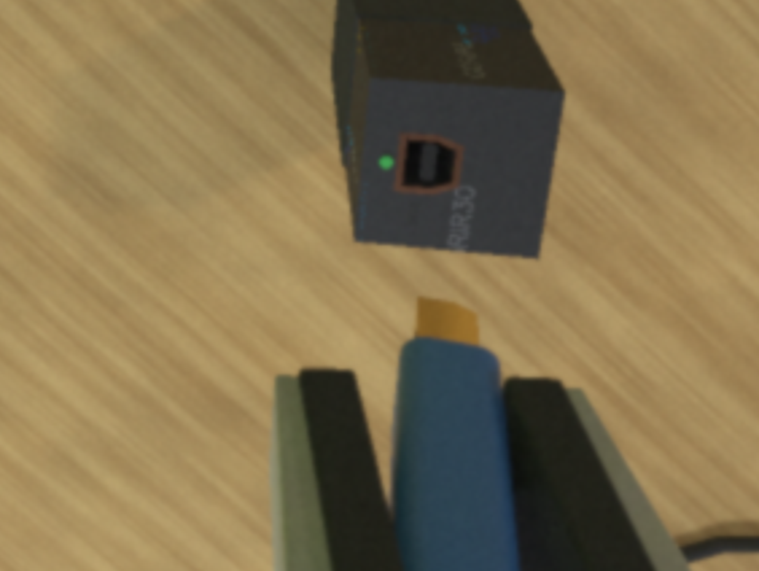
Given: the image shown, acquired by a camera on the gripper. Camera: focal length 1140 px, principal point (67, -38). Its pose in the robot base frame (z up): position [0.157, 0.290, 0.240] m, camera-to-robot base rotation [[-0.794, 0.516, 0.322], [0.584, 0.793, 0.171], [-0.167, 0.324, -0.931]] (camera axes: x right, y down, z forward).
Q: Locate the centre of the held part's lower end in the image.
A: (444, 326)
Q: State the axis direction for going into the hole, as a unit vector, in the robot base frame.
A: [0.00, 0.00, -1.00]
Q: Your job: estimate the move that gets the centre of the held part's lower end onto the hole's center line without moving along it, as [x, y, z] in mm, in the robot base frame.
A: [-2.7, 2.1, 0.0]
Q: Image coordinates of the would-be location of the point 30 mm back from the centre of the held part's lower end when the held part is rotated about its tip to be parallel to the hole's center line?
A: (486, 511)
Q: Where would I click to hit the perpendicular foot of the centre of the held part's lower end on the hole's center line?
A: (472, 330)
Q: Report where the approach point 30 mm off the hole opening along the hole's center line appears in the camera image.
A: (457, 273)
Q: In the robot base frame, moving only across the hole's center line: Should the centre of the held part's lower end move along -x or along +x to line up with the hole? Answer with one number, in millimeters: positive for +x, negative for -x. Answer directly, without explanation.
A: -2.7
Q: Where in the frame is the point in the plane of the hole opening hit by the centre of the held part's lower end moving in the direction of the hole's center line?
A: (407, 162)
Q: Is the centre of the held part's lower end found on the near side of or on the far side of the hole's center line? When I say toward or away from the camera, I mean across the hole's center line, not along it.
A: Near side
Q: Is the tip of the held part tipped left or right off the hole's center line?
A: Right
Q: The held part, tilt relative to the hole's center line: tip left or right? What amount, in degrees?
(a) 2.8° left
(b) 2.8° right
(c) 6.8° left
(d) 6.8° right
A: d
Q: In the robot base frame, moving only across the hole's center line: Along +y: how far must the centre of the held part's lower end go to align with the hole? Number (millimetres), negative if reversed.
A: 2.1
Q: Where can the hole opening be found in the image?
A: (429, 164)
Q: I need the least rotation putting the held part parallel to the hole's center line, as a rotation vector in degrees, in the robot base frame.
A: [-4, -6, 0]
